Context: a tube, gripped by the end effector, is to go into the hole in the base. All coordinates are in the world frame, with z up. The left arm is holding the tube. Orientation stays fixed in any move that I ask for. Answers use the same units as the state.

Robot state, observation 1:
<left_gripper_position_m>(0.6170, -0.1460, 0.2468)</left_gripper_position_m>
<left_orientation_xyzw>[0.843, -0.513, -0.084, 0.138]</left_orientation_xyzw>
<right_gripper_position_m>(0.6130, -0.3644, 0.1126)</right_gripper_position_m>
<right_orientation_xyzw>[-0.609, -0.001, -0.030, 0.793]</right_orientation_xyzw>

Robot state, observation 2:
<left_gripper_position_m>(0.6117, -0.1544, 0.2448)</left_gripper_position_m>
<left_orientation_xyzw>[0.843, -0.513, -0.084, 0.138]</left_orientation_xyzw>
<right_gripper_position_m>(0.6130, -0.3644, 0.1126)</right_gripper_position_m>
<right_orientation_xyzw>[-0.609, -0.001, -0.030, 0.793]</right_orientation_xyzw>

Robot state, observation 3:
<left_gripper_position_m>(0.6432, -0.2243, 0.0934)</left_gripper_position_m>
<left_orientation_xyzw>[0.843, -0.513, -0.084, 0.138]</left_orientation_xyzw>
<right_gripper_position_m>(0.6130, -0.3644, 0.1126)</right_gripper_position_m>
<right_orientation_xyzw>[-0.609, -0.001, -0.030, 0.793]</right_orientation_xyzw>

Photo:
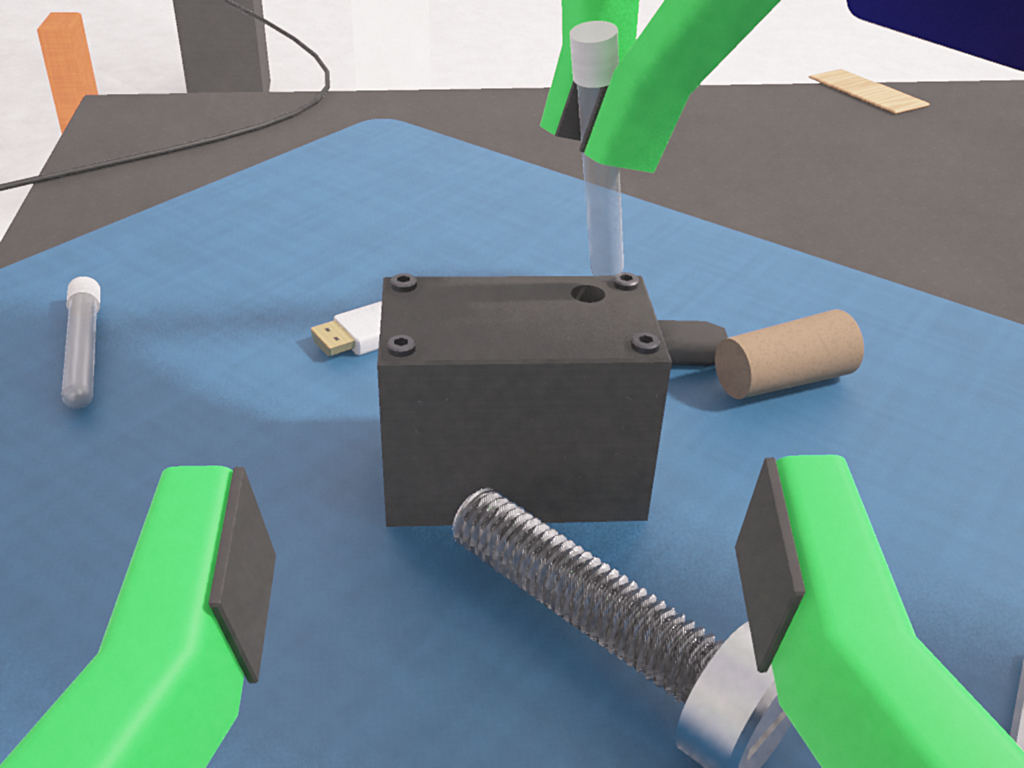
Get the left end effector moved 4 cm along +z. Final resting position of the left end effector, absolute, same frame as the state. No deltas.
(0.6432, -0.2243, 0.1334)

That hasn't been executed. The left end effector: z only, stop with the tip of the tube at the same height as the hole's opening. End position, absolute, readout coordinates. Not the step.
(0.6432, -0.2243, 0.0893)

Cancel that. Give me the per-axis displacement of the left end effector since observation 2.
(0.0315, -0.0699, -0.1514)

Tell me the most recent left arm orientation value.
[0.843, -0.513, -0.084, 0.138]
